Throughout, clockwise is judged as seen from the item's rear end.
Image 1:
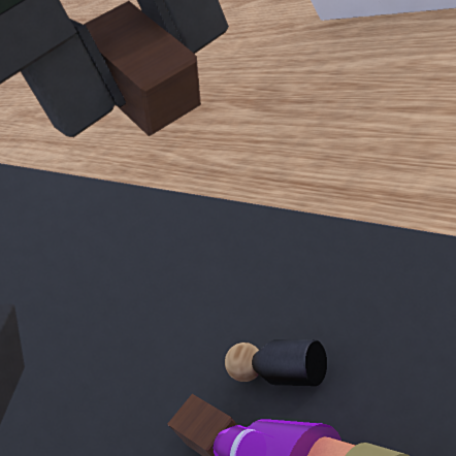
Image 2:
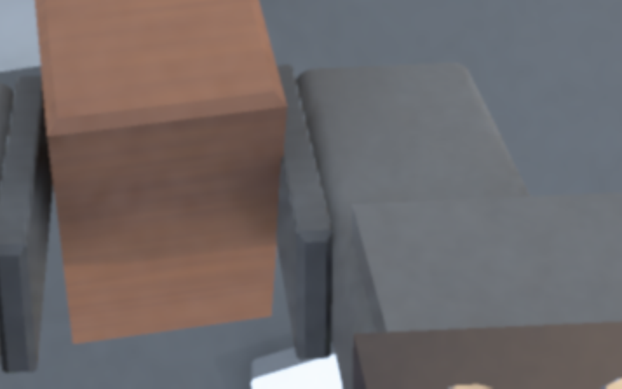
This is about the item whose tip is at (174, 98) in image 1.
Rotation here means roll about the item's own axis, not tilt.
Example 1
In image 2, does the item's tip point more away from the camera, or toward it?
Away
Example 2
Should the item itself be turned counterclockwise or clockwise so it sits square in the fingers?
Clockwise
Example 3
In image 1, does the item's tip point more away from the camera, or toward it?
Toward
